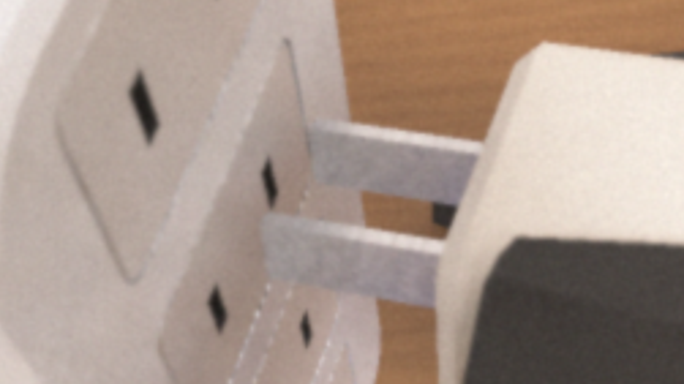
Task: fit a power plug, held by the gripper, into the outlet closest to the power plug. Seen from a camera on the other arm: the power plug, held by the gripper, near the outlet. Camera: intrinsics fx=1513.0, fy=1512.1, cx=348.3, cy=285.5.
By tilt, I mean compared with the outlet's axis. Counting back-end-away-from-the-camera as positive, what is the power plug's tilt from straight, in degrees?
-3 degrees

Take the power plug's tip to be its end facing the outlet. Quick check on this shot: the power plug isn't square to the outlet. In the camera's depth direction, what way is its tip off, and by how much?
Away from the camera, 3°

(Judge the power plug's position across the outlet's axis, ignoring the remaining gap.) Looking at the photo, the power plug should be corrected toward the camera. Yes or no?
Yes

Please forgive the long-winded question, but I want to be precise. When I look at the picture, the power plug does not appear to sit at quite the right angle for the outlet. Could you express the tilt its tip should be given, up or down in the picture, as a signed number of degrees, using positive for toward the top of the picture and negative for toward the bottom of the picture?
+5°

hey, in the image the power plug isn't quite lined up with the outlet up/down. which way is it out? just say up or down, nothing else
up

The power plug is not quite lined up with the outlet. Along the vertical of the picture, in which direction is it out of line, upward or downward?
Upward
